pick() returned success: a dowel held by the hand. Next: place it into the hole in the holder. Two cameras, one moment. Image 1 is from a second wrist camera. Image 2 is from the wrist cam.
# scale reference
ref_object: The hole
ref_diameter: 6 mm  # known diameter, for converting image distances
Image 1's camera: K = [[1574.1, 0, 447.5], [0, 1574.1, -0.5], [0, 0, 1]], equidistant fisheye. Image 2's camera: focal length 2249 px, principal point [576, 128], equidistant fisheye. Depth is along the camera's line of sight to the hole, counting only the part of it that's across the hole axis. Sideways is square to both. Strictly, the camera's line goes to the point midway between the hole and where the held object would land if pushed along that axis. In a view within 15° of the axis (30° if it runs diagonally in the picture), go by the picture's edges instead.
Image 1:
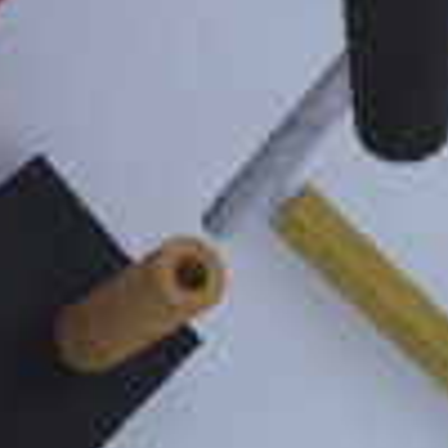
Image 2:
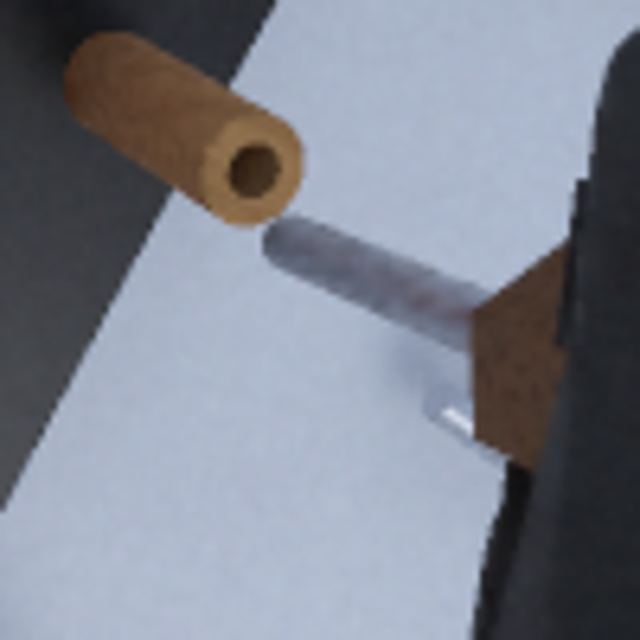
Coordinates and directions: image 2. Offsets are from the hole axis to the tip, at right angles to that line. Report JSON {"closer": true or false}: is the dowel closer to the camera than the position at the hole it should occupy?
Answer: {"closer": true}
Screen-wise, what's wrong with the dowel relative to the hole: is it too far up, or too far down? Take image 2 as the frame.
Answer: It's too far down on the screen.
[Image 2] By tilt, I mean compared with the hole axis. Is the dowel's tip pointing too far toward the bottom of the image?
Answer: Yes
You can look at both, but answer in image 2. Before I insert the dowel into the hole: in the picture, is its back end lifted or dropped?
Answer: Lifted
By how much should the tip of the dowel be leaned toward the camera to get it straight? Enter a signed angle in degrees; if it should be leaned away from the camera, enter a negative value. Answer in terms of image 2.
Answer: 9°
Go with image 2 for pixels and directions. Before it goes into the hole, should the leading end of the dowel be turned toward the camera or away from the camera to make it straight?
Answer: toward
